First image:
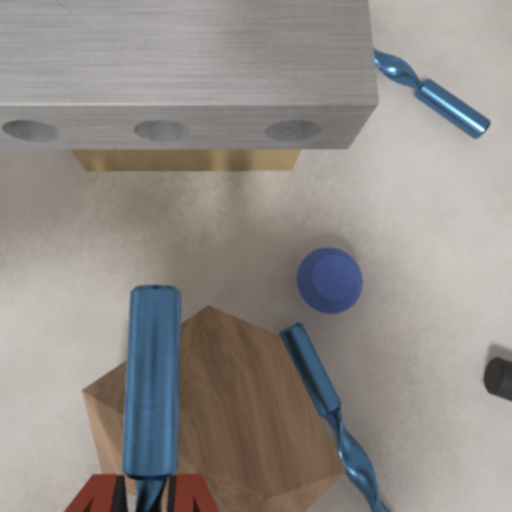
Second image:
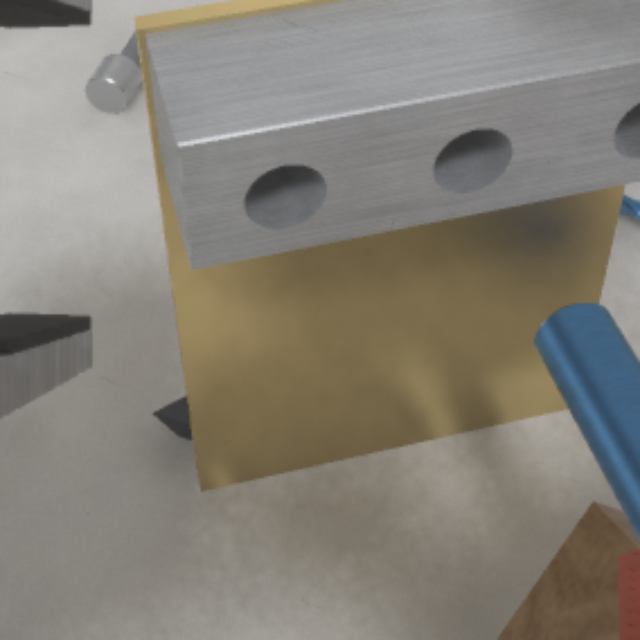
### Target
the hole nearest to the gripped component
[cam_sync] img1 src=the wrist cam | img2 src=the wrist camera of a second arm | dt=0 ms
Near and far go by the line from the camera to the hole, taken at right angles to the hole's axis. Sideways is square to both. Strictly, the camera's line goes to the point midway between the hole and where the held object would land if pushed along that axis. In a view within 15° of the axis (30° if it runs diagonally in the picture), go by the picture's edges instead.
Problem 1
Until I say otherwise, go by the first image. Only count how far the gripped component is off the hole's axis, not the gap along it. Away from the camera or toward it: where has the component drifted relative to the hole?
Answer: Toward it
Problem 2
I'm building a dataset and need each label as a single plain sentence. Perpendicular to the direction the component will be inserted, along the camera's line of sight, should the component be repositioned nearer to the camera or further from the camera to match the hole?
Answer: It should be repositioned further from the camera.
